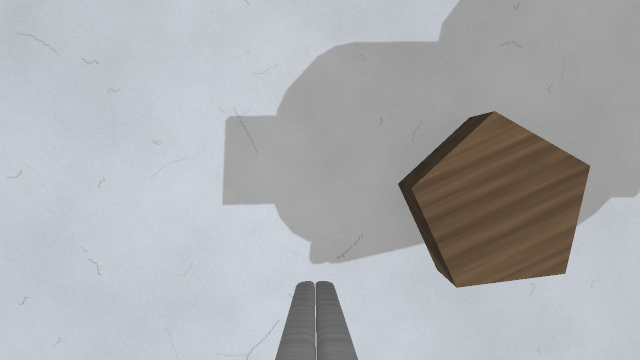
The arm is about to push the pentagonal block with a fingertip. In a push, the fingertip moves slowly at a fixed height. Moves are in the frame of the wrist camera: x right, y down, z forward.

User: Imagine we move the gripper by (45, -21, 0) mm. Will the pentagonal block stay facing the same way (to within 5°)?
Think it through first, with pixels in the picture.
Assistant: The push goes from (315, 288) to (464, 220).
In the picture, it goes mostly right.
The center of mass is at (489, 202). Projected to the push's height, it's at (496, 203).
The push's line passes through the center of mass.
Pushing right, through the center of mass, slides it with almost no turn.
Answer: Yes.

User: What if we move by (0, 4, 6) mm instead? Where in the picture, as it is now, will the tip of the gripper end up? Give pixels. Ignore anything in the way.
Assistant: (315, 294)

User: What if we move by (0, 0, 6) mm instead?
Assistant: (315, 283)

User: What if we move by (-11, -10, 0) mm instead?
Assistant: (280, 254)
